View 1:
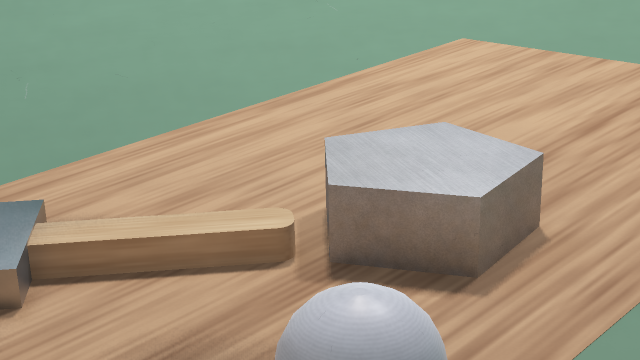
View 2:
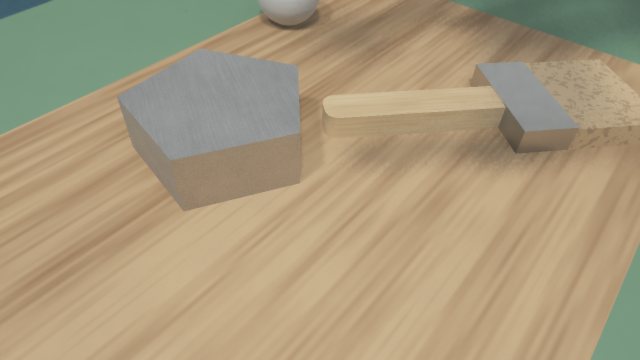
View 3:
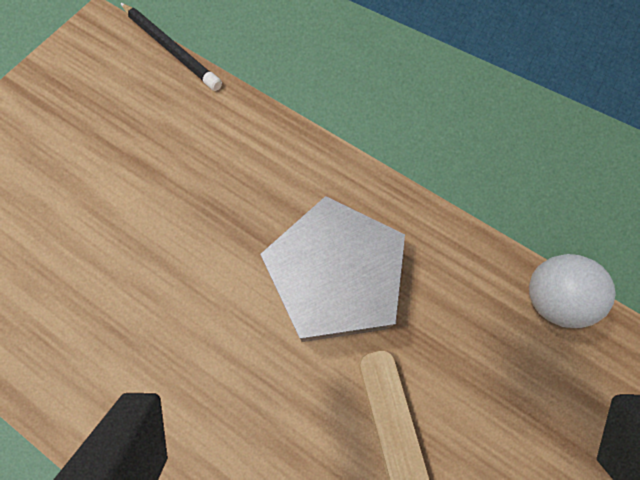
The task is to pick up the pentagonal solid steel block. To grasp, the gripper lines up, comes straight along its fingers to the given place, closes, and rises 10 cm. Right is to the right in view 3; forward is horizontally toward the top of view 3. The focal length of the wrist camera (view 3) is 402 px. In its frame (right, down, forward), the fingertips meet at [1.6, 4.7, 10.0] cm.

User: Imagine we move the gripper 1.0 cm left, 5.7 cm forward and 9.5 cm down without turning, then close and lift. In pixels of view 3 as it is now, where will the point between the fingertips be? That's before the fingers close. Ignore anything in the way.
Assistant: [329, 283]

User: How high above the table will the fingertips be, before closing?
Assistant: 2.6 cm

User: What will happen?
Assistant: It slips out of the fingers as they lift.

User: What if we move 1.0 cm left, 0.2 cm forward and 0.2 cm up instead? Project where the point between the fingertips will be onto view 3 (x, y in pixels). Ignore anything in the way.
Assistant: [344, 422]

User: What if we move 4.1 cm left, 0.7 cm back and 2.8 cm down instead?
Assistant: [237, 442]
